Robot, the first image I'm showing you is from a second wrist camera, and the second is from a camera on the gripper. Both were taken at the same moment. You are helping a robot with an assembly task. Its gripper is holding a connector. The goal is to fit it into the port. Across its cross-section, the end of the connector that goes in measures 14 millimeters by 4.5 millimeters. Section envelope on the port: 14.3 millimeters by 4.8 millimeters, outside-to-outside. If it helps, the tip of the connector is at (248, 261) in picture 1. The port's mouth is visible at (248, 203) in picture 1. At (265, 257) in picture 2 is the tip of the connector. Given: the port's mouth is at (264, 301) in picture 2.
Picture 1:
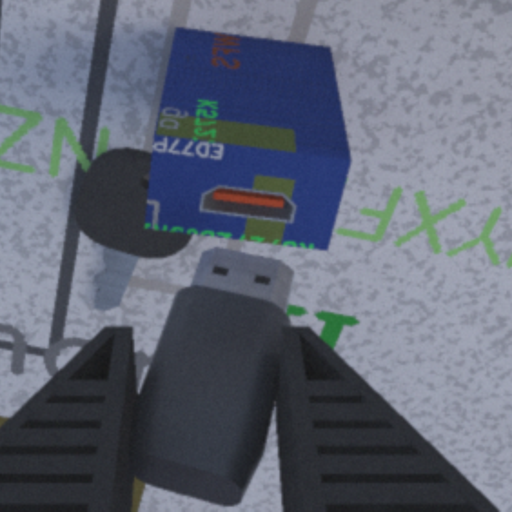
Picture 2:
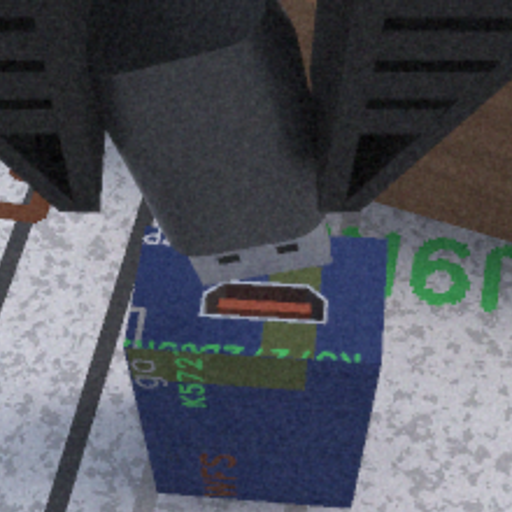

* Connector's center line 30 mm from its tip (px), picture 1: (190, 458)
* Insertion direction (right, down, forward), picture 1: [0.05, -0.51, 0.86]
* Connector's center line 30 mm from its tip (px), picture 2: (183, 42)
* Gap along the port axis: 10.4 mm
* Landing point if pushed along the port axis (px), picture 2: (265, 319)
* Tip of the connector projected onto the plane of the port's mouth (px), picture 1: (248, 216)
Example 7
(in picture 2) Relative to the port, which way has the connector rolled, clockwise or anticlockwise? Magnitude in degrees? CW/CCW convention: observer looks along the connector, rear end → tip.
Anticlockwise, 7 degrees
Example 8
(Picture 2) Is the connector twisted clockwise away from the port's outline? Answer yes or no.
No
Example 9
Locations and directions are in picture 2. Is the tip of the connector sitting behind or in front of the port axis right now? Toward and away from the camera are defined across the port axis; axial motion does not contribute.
In front
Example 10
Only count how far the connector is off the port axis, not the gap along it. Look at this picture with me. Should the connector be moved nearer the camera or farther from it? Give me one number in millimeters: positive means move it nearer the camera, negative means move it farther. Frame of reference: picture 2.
-2.7 mm
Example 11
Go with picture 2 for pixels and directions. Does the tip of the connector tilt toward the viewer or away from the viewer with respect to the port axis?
Away
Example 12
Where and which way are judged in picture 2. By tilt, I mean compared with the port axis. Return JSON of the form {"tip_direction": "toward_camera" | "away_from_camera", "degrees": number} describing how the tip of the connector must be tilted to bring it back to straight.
{"tip_direction": "toward_camera", "degrees": 10}
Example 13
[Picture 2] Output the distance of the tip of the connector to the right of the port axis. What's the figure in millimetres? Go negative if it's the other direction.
0.1
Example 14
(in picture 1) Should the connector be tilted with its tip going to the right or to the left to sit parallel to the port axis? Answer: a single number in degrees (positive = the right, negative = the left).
-13
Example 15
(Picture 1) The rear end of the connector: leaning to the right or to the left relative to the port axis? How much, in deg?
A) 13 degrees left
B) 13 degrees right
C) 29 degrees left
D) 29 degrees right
A
